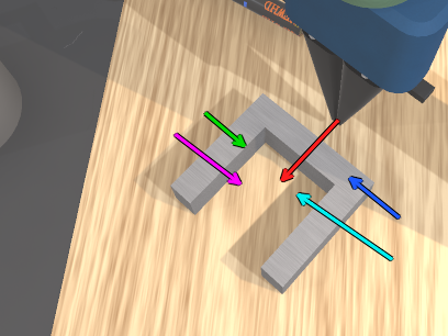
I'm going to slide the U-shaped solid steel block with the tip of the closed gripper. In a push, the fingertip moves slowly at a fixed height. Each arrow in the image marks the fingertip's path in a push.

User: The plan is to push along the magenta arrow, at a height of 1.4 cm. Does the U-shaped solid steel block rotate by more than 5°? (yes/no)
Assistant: yes
